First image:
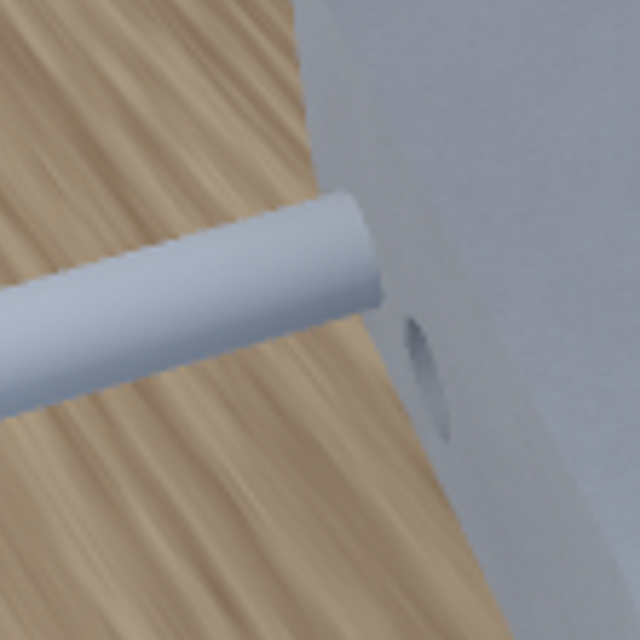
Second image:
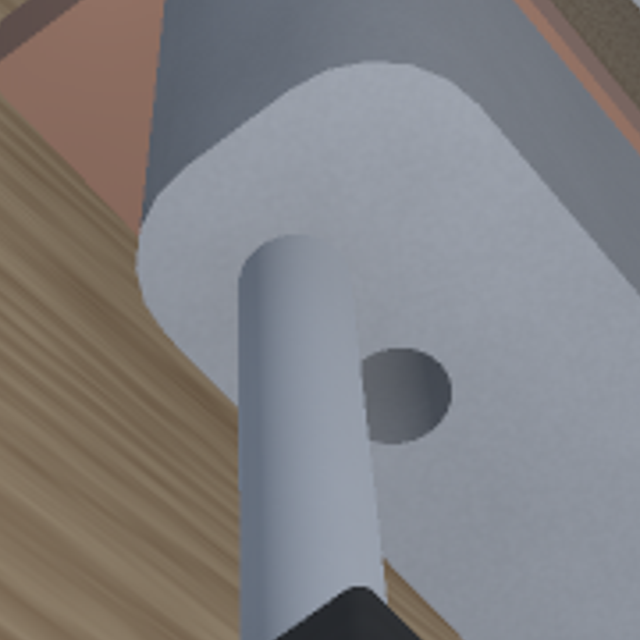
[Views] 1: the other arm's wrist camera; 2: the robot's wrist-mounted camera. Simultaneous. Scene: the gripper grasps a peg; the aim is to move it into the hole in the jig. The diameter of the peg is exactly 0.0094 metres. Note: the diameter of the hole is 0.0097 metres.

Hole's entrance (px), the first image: [427, 379]
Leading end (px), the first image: [362, 248]
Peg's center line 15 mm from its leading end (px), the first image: [174, 303]
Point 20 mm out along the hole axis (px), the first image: [165, 458]
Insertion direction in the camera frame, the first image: [0.94, -0.29, 0.17]
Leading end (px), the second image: [294, 283]
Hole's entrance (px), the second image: [396, 396]
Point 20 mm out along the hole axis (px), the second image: [416, 550]
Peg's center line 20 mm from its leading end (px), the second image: [303, 428]
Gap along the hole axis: 0.2 mm
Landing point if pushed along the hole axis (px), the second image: [294, 282]
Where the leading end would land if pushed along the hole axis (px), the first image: [364, 248]
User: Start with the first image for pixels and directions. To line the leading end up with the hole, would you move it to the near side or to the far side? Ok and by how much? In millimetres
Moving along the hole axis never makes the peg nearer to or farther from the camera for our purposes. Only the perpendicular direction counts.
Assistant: 9.8 mm to the near side
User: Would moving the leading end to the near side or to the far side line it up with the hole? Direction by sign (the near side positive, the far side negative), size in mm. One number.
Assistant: 9.8
